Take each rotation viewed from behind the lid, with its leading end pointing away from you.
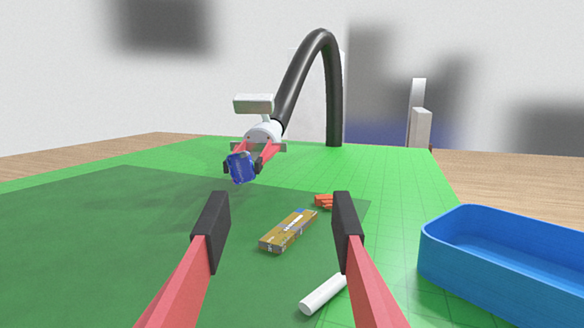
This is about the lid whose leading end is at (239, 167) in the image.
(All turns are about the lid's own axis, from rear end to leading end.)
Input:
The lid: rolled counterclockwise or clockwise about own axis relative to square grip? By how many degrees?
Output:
17 degrees clockwise
